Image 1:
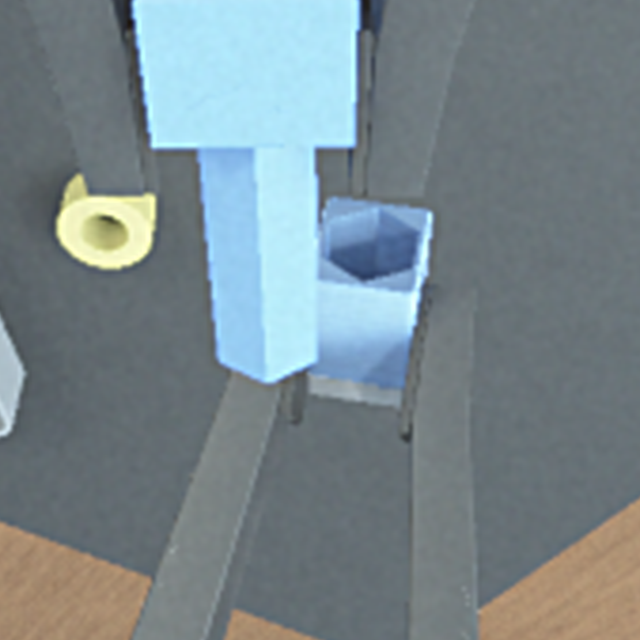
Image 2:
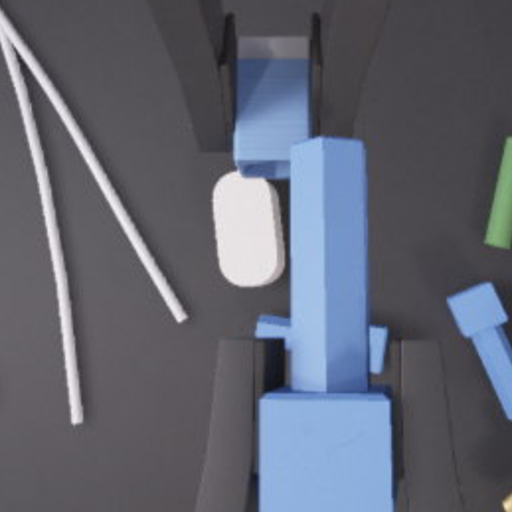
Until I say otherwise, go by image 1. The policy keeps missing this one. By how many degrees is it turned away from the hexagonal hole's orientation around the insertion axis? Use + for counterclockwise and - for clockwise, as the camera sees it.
11°
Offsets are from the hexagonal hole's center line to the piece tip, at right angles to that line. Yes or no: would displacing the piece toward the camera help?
No
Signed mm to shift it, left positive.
-14.6 mm
